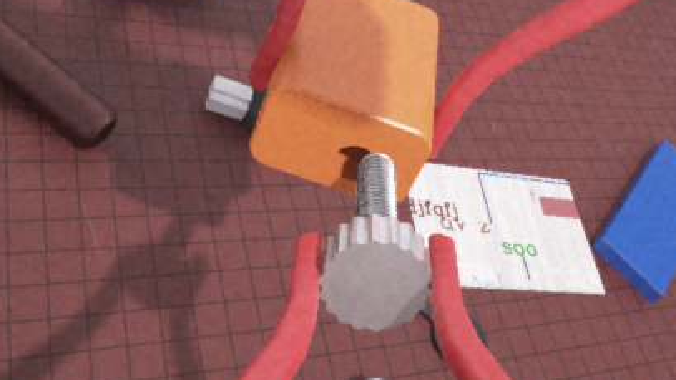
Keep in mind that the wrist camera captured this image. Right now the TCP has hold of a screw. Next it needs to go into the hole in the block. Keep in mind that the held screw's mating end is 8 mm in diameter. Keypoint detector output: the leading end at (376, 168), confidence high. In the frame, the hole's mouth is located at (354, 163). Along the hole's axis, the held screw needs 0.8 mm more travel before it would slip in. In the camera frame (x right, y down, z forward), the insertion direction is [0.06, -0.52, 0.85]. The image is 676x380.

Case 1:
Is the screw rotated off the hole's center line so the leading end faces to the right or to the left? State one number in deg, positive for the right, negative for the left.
-4

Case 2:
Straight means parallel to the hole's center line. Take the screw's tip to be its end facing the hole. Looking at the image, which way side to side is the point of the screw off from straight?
Left

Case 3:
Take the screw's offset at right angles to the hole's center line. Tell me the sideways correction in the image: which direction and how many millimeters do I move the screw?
Left, 4.6 mm

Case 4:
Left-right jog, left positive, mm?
4.6 mm

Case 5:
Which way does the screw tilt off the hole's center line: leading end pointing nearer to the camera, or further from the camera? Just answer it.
further

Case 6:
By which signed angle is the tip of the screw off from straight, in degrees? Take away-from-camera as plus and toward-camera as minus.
+9°
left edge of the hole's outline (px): (332, 160)
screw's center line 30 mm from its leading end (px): (375, 261)
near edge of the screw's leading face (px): (378, 152)
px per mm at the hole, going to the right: 4.8
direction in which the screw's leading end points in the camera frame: [-0.03, -0.39, 0.92]
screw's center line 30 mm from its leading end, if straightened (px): (361, 280)
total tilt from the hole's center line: 10°
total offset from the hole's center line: 4.6 mm
